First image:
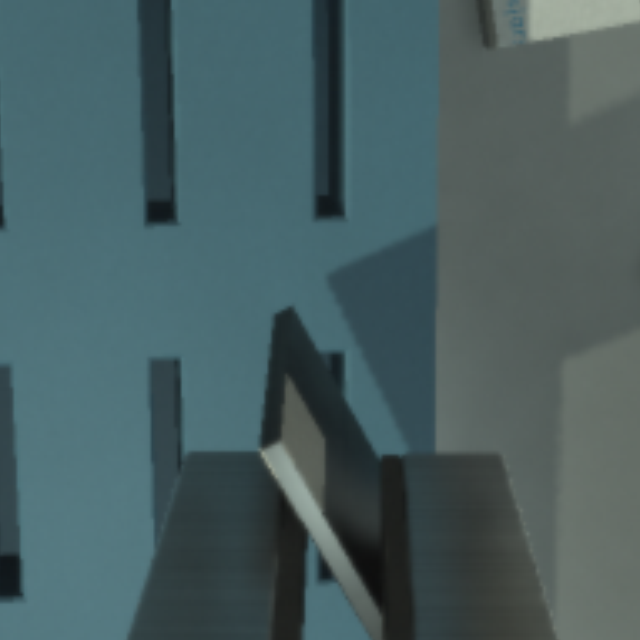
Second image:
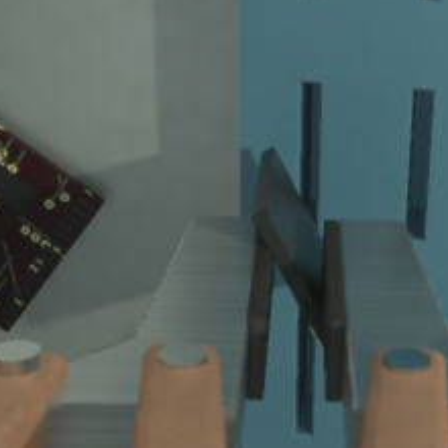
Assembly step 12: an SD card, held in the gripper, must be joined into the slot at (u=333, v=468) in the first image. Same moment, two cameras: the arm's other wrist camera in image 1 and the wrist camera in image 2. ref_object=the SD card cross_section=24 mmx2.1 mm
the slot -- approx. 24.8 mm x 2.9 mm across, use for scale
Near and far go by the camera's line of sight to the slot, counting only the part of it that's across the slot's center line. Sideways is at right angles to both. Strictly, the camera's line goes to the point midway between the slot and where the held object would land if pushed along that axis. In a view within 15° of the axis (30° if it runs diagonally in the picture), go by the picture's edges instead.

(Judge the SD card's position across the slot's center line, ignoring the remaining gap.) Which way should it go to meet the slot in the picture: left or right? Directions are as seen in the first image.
Left
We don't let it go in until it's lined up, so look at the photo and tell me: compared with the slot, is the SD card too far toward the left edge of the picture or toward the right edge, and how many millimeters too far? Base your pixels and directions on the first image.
Toward the right edge, 3.2 mm
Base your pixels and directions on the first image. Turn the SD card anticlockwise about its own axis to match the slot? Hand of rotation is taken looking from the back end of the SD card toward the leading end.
no
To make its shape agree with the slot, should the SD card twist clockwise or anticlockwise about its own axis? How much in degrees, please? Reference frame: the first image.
28 degrees clockwise
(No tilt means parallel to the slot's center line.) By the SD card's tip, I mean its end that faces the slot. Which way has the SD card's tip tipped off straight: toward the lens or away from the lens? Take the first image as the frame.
Toward the lens, by 3°.
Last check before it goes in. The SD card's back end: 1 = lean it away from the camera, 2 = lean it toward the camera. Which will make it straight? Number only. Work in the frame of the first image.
2
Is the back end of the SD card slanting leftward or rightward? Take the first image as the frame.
It slants leftward.
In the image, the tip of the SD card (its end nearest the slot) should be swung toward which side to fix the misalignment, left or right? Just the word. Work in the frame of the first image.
left
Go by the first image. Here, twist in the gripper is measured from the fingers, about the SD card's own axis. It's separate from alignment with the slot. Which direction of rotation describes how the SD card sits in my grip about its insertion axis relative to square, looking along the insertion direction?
Counterclockwise
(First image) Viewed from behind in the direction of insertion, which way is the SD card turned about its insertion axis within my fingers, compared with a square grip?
Anticlockwise
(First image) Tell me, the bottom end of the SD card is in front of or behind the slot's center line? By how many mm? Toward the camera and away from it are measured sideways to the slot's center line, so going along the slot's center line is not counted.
7.1 mm in front
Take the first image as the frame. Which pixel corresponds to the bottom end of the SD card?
(339, 408)
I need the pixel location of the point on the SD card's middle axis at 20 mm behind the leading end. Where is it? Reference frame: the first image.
(338, 496)
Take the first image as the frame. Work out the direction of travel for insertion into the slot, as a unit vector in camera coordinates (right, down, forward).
[-0.14, -0.23, 0.96]
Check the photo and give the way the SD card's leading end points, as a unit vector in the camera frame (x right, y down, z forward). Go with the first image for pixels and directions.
[0.01, -0.35, 0.94]
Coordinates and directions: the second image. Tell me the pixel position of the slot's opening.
(308, 159)
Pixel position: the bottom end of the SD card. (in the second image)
(302, 216)
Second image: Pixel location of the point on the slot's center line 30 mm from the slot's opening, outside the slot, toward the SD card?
(273, 244)
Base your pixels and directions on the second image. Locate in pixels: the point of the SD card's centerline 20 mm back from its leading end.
(302, 261)
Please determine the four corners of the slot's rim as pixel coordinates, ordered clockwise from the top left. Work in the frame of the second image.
(300, 83), (319, 84), (315, 232), (298, 230)
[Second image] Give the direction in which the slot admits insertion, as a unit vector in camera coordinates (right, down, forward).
[0.12, -0.36, 0.93]
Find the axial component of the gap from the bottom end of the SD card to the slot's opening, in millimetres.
4.2
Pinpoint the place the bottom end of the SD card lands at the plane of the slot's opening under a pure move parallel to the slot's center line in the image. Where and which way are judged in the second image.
(307, 205)
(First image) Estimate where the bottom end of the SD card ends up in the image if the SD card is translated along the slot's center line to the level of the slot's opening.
(333, 396)
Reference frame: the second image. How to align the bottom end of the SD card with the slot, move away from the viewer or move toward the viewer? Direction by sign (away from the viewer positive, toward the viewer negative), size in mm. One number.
-7.4
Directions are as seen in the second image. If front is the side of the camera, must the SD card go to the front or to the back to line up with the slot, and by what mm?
To the front, 7.4 mm.
